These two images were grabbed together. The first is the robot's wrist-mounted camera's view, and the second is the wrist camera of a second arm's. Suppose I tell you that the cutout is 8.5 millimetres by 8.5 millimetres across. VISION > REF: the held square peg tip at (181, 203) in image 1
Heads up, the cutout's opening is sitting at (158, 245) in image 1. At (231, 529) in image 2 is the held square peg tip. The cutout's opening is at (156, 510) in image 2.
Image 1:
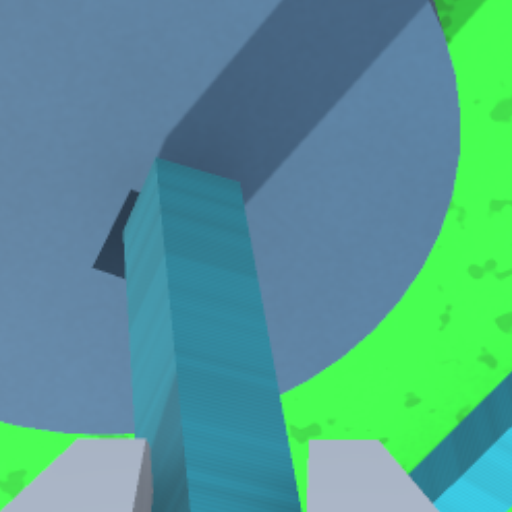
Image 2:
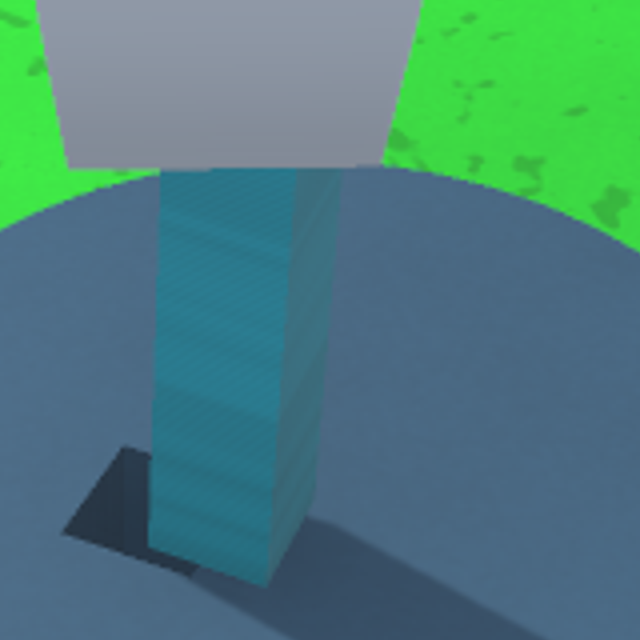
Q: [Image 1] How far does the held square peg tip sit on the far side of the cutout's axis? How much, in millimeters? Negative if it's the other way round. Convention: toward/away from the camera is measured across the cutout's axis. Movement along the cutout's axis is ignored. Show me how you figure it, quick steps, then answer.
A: Image 1: tip at (181, 203), cutout at (158, 245)
Image 2: tip at (231, 529), cutout at (156, 510)
Let g be the gap along the axis, d the offset away from image 1's camera, and s the offset to the right in image 1
s ≈ 1.8 mm
In image 1 it looks -3.5 mm out along the axis: 0.56 g + 0.83 d - 0.01 s = -3.5
In image 2 it looks -1.1 mm out along the axis: 0.72 g + 0.05 d - 0.69 s = -1.1
Solving: g = 0.5 mm, d = -4.5 mm
Final answer: -4.5

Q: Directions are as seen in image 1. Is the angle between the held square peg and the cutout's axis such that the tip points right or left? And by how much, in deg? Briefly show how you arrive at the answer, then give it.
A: Tip at (181, 203)
30 mm back along its center line: (209, 441)
If it were straight, that would be at (174, 449)
The difference has a component of 35.3 px right
At about 15.16 px/mm, that's 35.3 / 15.16 = 2.3 mm
Its rear end leans asin(2.3 / 30) = 4° that way, so its tip points left
Final answer: Left, 4°

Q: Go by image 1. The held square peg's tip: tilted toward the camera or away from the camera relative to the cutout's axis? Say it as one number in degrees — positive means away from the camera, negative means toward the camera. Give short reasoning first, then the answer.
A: If it were straight, the held square peg would be seen about 33° from end-on
It's seen about 32° from end-on
Its rear end leans 33 - 32 = 1° toward the camera, so its tip points away from the camera
Final answer: 1

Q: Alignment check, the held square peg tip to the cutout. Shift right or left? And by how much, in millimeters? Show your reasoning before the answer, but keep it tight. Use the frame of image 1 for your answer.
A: Tip at (181, 203), cutout at (158, 245)
Gap along the axis ≈ 0.5 mm
Pushed straight in, it lands at (181, 200)
Its miss has a component of 21.3 px right
Scale that way ≈ 12.0 px/mm
Offset = 21.3 / 12.0 = 1.8 mm
Final answer: Left, 1.8 mm

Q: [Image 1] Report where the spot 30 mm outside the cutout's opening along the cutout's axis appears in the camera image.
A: (145, 496)

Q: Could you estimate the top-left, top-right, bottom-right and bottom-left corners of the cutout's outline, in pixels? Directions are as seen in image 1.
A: (130, 189), (224, 223), (184, 299), (92, 267)

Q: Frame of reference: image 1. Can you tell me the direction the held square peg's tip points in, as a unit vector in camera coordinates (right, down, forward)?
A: [-0.14, -0.40, 0.91]

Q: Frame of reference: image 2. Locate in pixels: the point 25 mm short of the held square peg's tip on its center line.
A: (249, 220)

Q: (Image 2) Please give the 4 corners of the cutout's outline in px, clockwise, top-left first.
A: (123, 445), (251, 487), (190, 577), (60, 533)

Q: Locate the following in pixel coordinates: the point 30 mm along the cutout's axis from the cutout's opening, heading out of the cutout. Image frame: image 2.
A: (160, 104)

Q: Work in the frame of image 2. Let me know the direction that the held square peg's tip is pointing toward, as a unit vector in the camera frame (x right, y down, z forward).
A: [-0.01, 0.65, 0.76]

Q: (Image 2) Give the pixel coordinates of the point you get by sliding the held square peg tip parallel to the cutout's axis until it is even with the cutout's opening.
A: (231, 535)

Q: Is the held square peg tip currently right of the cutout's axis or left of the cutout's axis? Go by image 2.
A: Right
